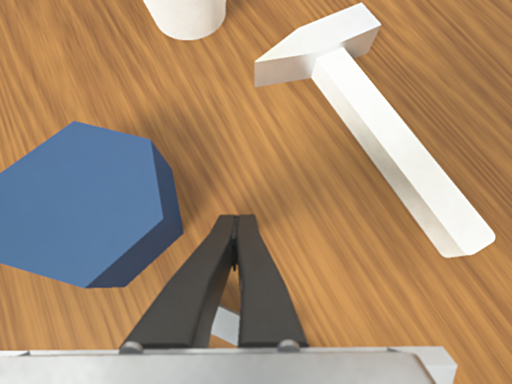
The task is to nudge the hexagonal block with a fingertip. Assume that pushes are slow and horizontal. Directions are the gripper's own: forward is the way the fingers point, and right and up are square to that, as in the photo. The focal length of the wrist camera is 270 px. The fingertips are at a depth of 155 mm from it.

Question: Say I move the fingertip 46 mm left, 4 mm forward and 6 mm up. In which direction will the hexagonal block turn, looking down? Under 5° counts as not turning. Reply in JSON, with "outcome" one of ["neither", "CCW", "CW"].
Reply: {"outcome": "neither"}
